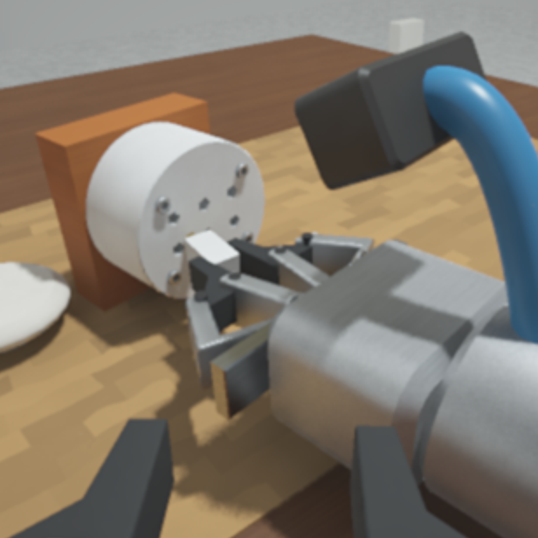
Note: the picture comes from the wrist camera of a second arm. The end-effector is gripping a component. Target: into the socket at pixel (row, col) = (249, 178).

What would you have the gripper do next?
Tilt the component's rear end 10.3° toward the top of the picture and 5.6° away from the viewer, pivoting on its tip. Move the component 6.3 mm toward the bottom of the picture and 2.7 mm toward the viewer. Then push it straight in.
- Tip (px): (191, 238)
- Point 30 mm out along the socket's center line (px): (229, 275)
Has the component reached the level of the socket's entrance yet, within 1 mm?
Yes
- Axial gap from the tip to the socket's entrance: 0.7 mm
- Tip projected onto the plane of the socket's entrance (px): (189, 237)
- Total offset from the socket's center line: 6.8 mm
